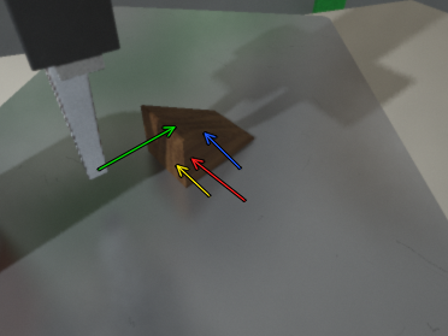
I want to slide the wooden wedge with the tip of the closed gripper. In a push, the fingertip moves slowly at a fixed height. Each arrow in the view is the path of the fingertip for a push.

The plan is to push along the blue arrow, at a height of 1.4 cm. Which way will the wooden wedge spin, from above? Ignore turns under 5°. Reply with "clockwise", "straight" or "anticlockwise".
anticlockwise
